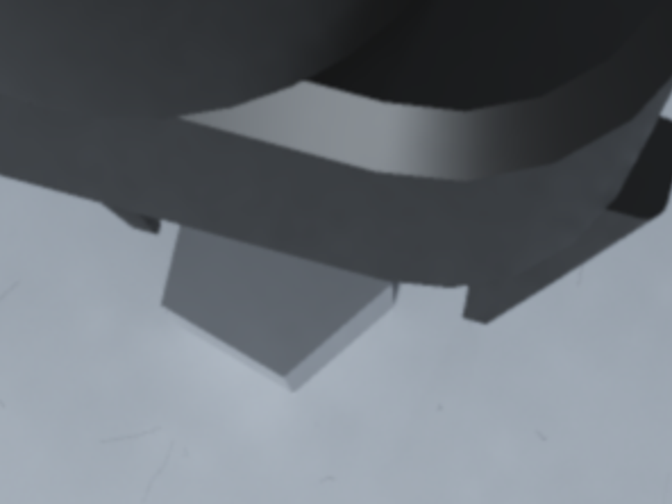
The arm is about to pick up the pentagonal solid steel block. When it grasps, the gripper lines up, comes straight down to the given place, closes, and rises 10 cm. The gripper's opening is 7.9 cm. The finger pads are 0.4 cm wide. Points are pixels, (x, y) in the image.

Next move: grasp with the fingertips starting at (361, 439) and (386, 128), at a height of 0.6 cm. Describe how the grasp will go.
It slips out as the fingers close.
